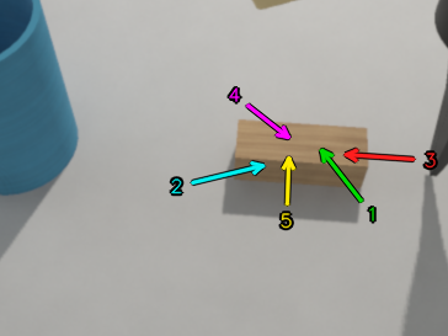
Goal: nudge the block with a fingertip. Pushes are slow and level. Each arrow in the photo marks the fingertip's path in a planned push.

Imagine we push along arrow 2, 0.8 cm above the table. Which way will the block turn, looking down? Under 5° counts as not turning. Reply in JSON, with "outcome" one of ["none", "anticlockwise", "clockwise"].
{"outcome": "none"}
